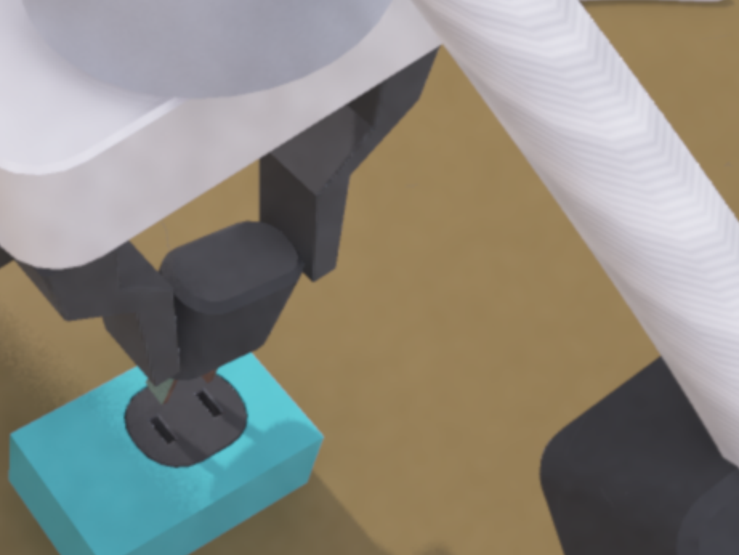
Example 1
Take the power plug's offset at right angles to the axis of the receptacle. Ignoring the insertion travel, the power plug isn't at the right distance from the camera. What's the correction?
Bring it closer to the camera.
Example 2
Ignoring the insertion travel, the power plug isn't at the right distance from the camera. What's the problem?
It's too far from the camera.
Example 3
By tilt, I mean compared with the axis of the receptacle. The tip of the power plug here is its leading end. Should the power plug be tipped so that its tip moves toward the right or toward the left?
Its tip should move toward the right.
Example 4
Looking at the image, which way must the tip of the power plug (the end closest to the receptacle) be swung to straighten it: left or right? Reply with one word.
right
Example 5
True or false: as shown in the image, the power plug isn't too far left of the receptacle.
False
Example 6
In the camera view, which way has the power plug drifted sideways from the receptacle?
To the left
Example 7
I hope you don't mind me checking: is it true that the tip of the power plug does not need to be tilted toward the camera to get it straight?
Yes
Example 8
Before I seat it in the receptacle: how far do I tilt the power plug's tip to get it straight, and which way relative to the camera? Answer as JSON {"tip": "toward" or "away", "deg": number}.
{"tip": "away", "deg": 5}
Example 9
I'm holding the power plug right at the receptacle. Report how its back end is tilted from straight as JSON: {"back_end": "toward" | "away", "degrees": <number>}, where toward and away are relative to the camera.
{"back_end": "away", "degrees": 5}
